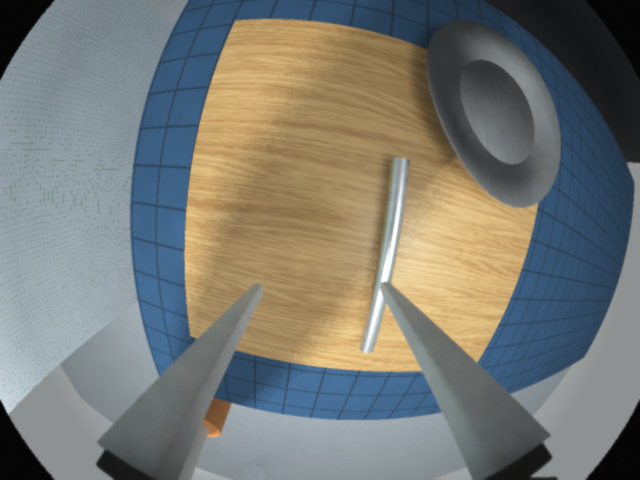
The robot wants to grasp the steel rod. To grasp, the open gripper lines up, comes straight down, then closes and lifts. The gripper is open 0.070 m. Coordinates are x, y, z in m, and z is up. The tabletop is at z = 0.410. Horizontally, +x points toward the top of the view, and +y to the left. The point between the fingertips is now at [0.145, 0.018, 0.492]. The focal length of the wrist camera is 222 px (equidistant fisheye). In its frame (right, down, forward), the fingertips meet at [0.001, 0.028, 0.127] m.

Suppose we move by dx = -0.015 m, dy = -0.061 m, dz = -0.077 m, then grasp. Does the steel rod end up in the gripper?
Yes.
